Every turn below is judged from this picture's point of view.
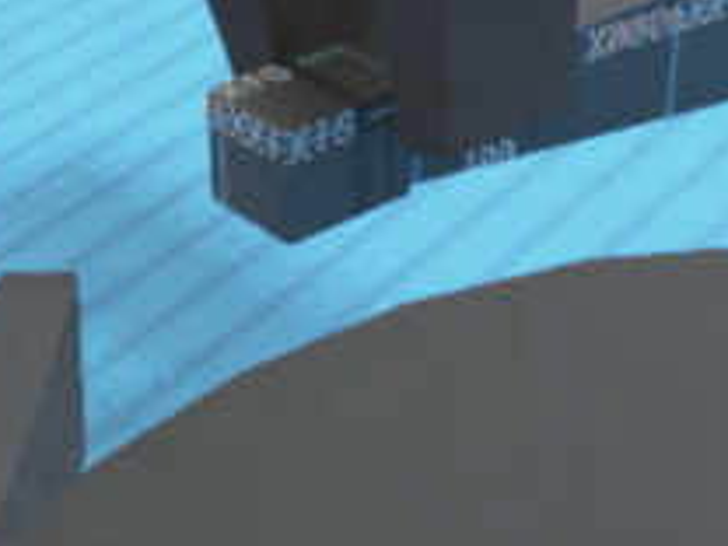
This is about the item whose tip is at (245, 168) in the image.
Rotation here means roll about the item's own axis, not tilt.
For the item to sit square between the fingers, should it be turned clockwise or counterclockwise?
counterclockwise
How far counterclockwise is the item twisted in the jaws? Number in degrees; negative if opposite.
-16
